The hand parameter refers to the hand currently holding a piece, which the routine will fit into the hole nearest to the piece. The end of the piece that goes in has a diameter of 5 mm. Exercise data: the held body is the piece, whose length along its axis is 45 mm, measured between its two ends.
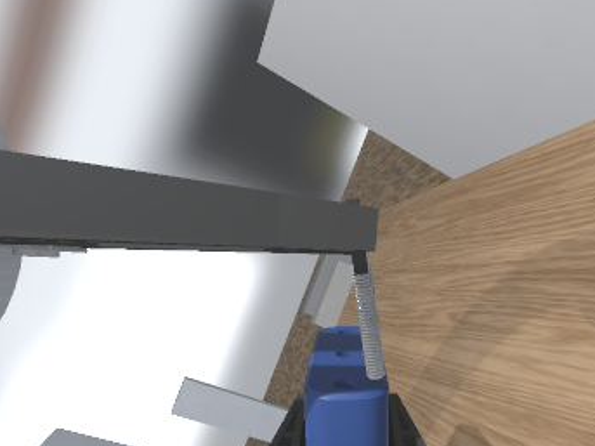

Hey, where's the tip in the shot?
[376, 374]

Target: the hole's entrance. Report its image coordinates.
[344, 384]

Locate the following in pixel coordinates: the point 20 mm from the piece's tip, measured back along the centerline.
[366, 307]

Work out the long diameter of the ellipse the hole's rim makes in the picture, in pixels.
23 px

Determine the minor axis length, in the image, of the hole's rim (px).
9 px

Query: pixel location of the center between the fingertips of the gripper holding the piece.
[370, 235]

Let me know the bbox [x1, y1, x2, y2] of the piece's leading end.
[367, 369, 385, 379]

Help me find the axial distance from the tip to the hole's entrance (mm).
2.5 mm

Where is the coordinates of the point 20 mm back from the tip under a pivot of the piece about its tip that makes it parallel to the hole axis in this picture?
[376, 300]

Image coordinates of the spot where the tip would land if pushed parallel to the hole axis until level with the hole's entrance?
[376, 382]

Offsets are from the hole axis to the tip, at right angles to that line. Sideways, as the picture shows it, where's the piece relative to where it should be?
Too far right

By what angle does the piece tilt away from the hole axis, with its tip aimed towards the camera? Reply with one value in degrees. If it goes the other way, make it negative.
-14

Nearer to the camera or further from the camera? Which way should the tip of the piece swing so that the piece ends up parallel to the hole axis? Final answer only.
Nearer

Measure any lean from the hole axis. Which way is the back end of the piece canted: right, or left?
It's canted left.

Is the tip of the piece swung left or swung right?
It's swung right.

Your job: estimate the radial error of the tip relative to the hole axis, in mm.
8.5 mm
